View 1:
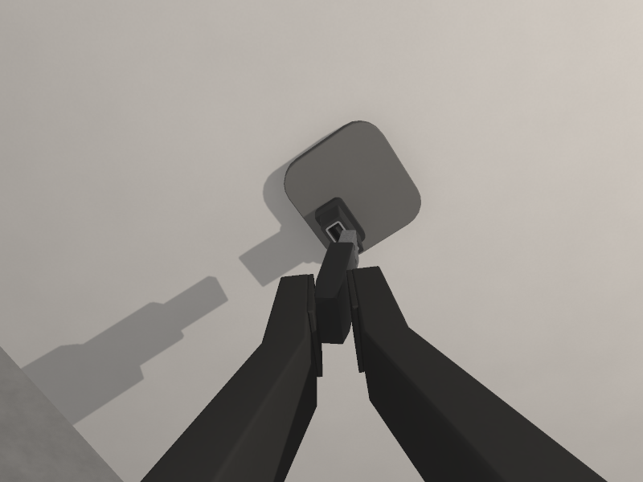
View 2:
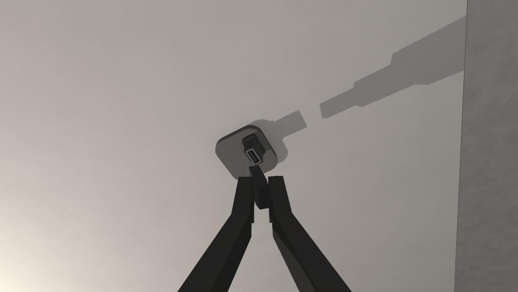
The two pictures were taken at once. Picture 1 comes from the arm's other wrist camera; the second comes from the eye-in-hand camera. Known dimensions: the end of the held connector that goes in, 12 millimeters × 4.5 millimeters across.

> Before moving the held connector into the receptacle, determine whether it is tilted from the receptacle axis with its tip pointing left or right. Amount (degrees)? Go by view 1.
Right, 14 degrees
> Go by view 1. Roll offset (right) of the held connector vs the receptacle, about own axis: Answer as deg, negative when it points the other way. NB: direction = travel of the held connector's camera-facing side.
28
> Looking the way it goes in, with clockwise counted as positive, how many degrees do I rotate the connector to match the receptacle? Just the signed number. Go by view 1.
-28
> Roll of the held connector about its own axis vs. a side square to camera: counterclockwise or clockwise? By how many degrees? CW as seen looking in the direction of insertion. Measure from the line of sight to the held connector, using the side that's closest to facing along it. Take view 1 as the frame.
Counterclockwise, 19 degrees
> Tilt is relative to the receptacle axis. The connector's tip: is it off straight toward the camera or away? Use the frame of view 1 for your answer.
Toward, by 7°.
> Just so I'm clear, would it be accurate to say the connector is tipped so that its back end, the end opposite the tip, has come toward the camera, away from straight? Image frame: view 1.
No
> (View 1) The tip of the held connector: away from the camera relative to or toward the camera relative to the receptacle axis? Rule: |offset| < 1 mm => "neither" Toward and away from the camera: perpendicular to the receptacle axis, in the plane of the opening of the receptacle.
Toward
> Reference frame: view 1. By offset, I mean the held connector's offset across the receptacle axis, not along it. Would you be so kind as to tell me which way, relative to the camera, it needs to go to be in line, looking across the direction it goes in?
Away from the camera
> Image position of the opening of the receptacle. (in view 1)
[342, 239]
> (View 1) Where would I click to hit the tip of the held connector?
[350, 245]
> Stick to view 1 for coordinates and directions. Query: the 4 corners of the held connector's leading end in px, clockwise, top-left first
[341, 229], [355, 229], [359, 261], [345, 261]
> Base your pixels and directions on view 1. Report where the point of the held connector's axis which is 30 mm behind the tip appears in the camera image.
[333, 304]
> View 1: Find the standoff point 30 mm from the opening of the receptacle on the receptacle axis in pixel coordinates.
[348, 278]
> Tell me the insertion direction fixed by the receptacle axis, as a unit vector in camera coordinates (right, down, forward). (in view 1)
[-0.02, -0.37, 0.93]
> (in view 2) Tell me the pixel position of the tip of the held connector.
[250, 169]
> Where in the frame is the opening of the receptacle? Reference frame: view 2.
[253, 156]
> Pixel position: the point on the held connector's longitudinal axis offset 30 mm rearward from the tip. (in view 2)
[261, 191]
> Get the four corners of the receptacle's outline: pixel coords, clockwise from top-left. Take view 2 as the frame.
[246, 152], [252, 149], [260, 161], [254, 163]
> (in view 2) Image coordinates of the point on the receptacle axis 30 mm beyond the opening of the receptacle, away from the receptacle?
[253, 182]
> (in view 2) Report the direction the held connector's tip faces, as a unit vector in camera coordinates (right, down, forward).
[-0.24, -0.38, 0.89]
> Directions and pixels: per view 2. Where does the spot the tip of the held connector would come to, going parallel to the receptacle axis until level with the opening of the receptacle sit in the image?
[250, 159]
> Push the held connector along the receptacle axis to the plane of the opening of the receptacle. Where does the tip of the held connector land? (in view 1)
[348, 232]
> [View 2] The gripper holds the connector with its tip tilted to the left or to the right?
The tip is tilted to the left.
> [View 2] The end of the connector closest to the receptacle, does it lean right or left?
It leans left.
